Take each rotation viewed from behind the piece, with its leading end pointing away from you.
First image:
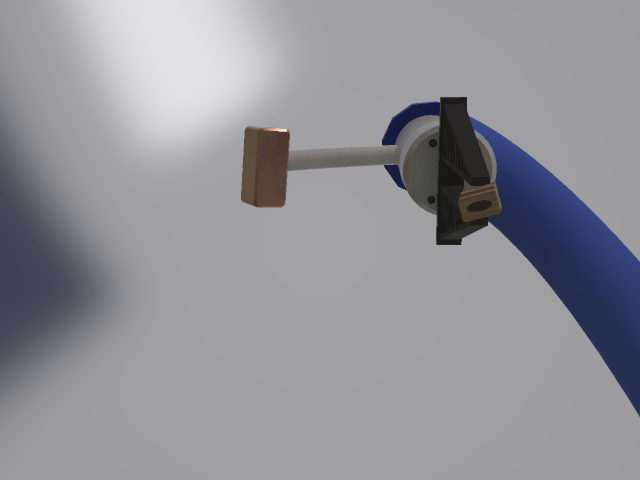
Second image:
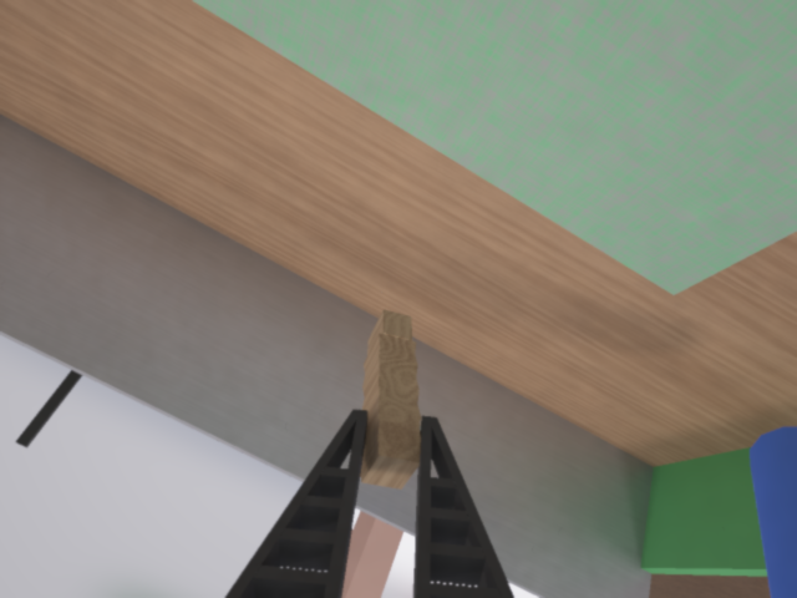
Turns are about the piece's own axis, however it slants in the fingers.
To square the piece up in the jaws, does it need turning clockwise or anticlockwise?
Anticlockwise
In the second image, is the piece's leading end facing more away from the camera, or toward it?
Away
